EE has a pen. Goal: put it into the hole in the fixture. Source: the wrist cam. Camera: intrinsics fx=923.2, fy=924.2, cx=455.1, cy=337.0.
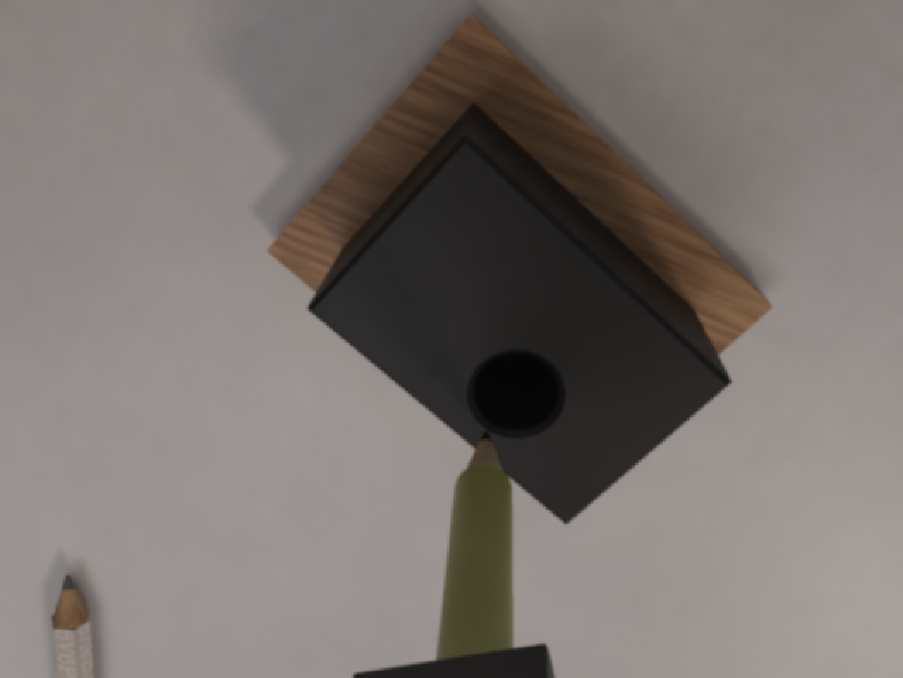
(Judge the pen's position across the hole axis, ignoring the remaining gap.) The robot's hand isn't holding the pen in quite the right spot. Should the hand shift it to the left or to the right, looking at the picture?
It should shift it to the right.
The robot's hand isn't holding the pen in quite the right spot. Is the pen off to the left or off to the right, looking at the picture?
It's off to the left.
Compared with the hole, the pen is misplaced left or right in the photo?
Left
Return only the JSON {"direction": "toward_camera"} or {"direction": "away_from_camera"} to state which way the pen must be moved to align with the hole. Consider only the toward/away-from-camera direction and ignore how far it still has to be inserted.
{"direction": "toward_camera"}
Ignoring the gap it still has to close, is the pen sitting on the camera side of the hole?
No
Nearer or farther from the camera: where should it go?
nearer
